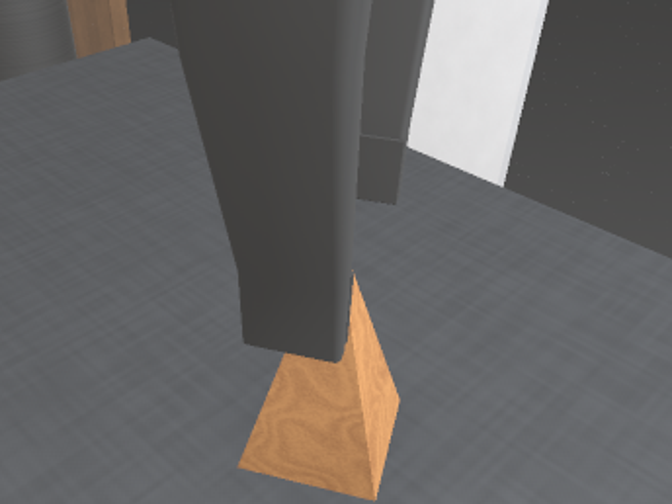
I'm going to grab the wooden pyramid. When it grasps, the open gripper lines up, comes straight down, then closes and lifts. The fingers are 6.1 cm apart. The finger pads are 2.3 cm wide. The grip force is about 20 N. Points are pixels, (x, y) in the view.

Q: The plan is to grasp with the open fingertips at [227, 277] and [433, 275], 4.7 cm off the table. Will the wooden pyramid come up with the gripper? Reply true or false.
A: false
